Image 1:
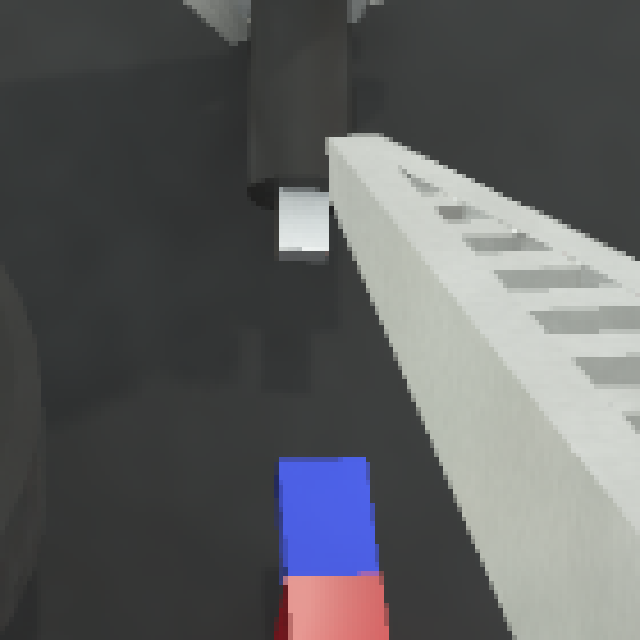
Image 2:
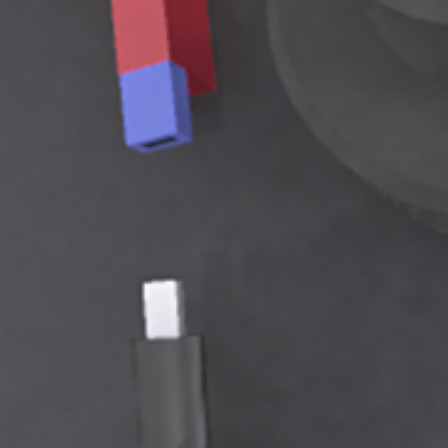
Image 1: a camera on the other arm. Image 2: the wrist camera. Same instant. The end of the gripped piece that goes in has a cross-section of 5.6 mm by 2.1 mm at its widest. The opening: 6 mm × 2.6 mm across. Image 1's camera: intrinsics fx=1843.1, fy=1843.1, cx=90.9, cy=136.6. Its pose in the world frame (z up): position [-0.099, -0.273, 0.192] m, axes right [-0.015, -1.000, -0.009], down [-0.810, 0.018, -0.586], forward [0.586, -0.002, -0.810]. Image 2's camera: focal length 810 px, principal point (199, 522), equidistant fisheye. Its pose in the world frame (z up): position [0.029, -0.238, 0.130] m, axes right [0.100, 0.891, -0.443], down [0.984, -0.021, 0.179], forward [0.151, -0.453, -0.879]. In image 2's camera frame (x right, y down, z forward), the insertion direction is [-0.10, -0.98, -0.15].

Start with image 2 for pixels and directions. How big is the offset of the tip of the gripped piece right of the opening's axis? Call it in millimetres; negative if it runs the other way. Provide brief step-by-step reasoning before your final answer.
Tip at (162, 282), opening at (159, 142)
Gap along the axis ≈ 24.1 mm
Pushed straight in, it lands at (148, 136)
Its miss has a component of 11.1 px left
Scale that way ≈ 6.25 px/mm
Offset = 11.1 / 6.25 = 1.8 mm
=> -1.8
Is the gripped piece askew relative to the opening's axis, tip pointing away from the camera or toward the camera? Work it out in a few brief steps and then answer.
If it were straight, the gripped piece would be seen about 81° from end-on
It's seen about 88° from end-on
Its back end leans 88 - 81 = 7° away from the camera, so its tip points toward the camera
=> toward
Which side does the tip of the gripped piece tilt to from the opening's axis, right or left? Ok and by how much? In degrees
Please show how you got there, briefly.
Tip at (162, 282)
20 mm back along its center line: (171, 408)
If it were straight, that would be at (175, 409)
The difference has a component of 4.0 px left
At about 6.4 px/mm, that's 4.0 / 6.4 = 0.6 mm
Its back end leans asin(0.6 / 20) = 2° that way, so its tip points right
=> right, 2°
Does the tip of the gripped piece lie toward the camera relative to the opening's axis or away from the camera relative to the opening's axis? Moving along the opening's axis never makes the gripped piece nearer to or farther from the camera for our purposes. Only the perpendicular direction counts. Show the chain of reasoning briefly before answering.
Image 2: tip at (162, 282), opening at (159, 142)
Image 1: tip at (303, 255), opening at (319, 470)
Let g be the gap along the axis, d the offset away from image 2's camera, and s the offset to the right in image 2
s ≈ -1.8 mm
In image 2 it looks 21.8 mm out along the axis: 0.95 g + 0.32 d = 21.8
In image 1 it looks 23.5 mm out along the axis: 0.9 g - 0.4 d - 0.15 s = 23.5
Solving: g = 24.2 mm, d = -3.7 mm
=> toward
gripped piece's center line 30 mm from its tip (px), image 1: (300, 59)
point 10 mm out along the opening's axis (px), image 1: (311, 386)
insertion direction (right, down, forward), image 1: [0.02, 0.81, -0.59]
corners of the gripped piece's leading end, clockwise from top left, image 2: (143, 283), (174, 280), (181, 280), (150, 283)
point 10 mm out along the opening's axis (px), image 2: (165, 199)
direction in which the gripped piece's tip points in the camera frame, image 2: [-0.07, -0.96, -0.26]
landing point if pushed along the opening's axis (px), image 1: (322, 453)
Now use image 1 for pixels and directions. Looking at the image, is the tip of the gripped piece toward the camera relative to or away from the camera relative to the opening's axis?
toward
